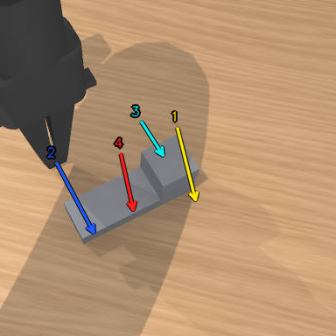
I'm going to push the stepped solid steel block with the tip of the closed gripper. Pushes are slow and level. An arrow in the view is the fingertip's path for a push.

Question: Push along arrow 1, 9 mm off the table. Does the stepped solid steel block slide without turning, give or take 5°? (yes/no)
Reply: no
